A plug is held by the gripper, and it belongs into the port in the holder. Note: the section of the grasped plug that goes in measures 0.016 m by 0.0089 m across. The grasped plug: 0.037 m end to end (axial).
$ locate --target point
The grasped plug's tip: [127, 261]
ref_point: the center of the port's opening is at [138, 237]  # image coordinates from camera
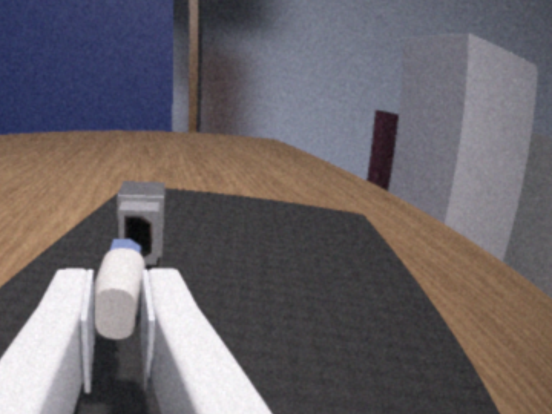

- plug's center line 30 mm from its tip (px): [117, 301]
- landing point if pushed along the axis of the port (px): [132, 238]
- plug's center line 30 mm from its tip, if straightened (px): [117, 302]
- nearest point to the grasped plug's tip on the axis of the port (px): [133, 260]
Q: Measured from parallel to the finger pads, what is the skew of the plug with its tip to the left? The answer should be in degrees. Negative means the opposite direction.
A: -6
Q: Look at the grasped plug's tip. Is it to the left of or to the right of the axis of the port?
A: left
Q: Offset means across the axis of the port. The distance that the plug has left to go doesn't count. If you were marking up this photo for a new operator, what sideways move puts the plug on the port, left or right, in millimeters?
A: Right, 2.2 mm
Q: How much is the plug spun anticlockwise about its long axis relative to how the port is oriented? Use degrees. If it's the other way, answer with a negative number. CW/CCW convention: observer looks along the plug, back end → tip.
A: 0
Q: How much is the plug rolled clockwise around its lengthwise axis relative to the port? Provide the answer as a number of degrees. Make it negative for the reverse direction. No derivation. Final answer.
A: 0
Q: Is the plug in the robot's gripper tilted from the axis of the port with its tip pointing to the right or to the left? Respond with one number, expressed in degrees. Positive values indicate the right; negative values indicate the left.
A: 0
